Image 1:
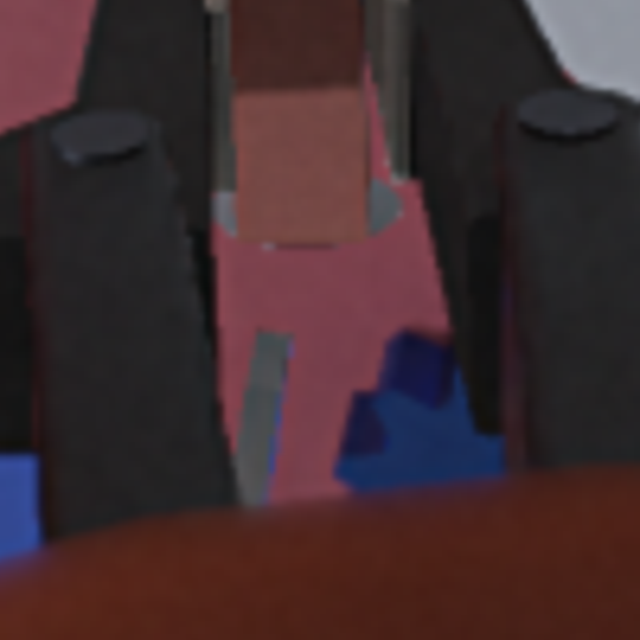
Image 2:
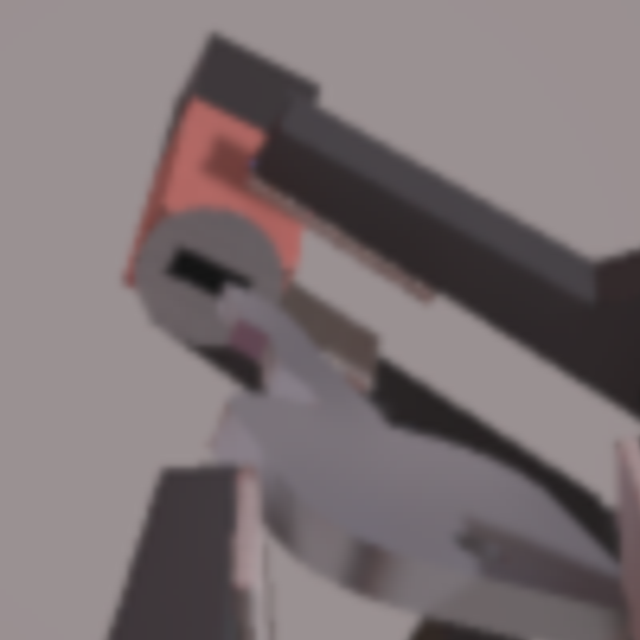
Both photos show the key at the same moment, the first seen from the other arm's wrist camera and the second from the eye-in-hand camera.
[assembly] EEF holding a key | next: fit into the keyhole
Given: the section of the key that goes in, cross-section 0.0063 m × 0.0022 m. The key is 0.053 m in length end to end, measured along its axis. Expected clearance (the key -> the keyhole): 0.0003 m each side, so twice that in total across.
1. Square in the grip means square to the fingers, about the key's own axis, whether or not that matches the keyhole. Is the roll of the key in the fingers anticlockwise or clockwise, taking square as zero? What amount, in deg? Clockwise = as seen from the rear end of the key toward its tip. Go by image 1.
28 deg clockwise
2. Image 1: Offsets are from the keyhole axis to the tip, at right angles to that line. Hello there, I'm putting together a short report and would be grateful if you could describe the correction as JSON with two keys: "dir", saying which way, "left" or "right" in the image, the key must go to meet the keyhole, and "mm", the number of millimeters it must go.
{"dir": "right", "mm": 2.3}
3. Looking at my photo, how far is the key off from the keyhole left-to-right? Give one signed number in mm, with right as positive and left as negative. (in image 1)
-2.3 mm
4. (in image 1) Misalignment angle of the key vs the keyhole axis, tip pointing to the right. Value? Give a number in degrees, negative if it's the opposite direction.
11
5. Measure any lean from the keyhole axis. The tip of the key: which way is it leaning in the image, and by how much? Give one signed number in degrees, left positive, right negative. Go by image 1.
-11°
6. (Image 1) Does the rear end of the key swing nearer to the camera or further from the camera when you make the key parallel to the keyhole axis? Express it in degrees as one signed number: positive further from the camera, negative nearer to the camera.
19
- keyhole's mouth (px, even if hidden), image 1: [306, 205]
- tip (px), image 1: [275, 332]
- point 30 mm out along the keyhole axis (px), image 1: [320, 617]
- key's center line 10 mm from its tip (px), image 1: [251, 487]
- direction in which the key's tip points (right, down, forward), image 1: [0.16, -0.98, 0.08]
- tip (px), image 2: [231, 300]
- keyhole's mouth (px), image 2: [209, 276]
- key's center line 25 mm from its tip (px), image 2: [341, 425]
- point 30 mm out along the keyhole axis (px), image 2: [177, 430]
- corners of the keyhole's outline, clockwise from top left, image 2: [178, 243], [255, 280], [239, 310], [163, 273]
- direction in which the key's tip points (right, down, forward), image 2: [-0.32, -0.36, 0.88]
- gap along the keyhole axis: 8.2 mm
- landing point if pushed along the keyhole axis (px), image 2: [238, 263]
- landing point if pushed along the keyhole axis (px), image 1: [270, 215]
